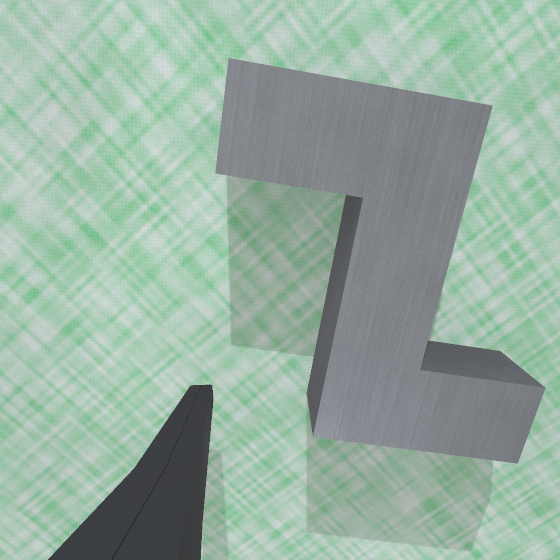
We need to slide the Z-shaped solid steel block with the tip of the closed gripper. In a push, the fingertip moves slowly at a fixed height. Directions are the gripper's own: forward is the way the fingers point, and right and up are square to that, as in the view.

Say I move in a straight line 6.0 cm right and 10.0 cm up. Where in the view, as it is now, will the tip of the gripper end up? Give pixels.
(414, 30)

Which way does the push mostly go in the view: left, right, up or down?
up

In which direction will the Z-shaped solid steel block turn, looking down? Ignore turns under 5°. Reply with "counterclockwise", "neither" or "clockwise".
clockwise

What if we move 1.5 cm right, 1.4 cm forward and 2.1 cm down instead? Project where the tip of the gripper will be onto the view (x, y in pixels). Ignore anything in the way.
(255, 420)

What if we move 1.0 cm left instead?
(169, 391)

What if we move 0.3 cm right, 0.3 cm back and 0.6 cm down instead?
(213, 412)

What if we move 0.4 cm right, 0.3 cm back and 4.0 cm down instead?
(220, 501)

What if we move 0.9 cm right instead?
(231, 389)

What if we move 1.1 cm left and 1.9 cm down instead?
(172, 442)

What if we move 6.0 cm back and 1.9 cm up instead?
(132, 482)
